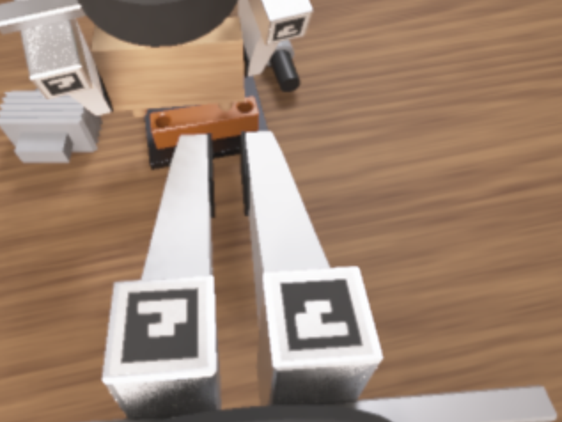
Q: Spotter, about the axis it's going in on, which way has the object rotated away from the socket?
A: Clockwise

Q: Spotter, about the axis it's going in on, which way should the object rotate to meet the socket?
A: Counterclockwise

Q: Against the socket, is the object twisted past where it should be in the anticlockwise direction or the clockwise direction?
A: clockwise

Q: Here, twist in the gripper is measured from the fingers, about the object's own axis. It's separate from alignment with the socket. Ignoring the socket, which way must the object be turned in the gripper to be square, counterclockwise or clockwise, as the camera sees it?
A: It must be turned counterclockwise in the gripper.

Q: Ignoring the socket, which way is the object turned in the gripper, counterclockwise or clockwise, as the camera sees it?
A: It's turned clockwise in the gripper.

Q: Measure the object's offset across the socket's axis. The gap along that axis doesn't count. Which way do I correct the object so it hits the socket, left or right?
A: right
